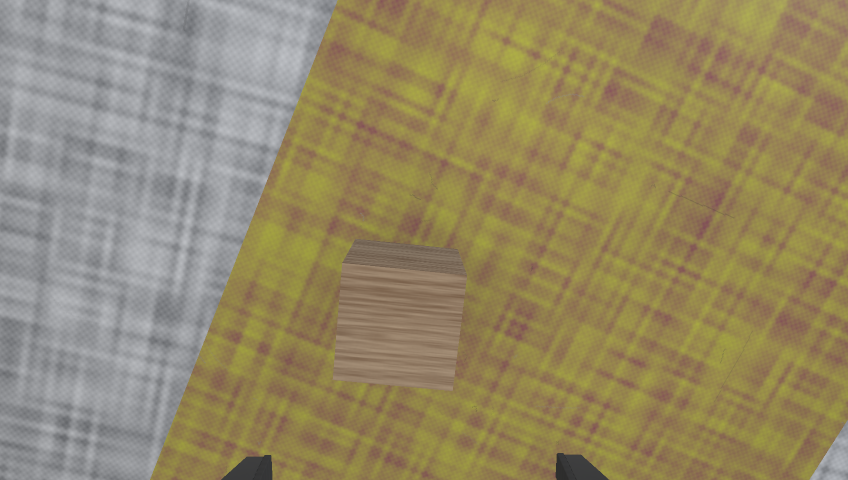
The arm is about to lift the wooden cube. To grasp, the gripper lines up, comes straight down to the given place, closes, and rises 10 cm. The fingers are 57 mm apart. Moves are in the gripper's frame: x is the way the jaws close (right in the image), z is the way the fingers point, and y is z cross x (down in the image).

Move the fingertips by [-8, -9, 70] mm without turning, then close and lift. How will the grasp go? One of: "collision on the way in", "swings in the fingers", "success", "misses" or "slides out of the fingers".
success

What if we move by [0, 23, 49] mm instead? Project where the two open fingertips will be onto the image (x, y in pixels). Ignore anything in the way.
[318, 436] and [510, 435]

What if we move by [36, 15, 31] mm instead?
[444, 448] and [660, 446]
